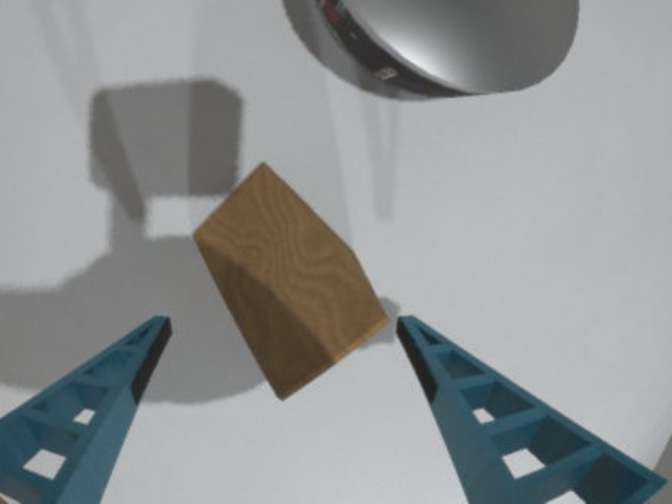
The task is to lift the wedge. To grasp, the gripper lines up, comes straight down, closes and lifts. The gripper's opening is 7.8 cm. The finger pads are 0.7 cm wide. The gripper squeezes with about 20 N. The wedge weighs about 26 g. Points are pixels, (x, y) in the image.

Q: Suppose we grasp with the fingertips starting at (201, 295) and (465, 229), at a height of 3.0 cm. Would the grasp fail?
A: Yes
